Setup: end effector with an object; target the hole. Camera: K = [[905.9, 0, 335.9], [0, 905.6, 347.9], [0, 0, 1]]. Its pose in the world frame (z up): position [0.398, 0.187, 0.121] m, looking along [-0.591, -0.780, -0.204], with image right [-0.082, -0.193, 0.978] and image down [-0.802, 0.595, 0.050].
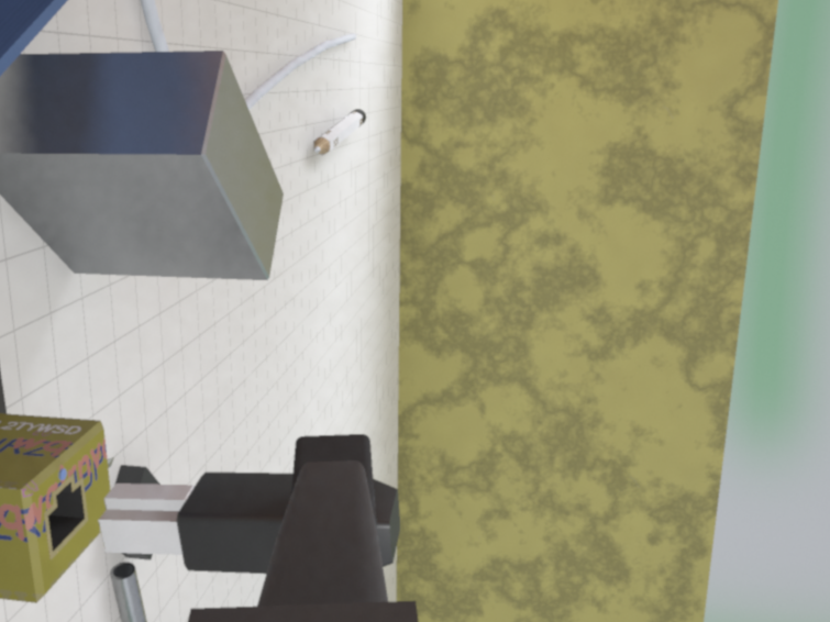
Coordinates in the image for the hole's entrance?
(66,517)

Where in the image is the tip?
(114,517)

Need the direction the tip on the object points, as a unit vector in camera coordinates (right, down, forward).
[-0.98, 0.01, 0.20]

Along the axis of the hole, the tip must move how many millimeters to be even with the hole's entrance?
9.5 mm

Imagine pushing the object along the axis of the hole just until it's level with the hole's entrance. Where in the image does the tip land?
(65,512)

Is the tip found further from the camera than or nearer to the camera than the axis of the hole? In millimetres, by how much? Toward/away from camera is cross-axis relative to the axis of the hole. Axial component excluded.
Nearer, 0.8 mm

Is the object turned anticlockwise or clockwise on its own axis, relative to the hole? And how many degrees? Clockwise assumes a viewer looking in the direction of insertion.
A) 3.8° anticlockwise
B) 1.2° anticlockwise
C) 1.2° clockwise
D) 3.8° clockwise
A

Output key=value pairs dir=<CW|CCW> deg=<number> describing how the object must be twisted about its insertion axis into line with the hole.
dir=CW deg=3.8

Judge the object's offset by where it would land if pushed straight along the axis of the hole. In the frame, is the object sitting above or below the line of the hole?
Above

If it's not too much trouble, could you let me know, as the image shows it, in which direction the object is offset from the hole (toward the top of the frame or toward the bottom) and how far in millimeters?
Toward the top of the frame, 0.7 mm

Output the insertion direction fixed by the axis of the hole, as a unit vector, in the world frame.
[0.00, 0.00, -1.00]

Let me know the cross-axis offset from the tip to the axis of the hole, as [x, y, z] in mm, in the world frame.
[-1.1, 0.0, 0.0]

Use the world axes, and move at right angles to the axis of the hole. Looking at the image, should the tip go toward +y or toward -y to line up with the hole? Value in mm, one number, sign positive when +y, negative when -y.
0.0

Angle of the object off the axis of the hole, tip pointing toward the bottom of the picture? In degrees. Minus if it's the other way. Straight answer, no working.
3.5

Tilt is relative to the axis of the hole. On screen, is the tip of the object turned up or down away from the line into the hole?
down

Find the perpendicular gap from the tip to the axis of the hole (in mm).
1.1 mm

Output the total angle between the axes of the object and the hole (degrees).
3.6°
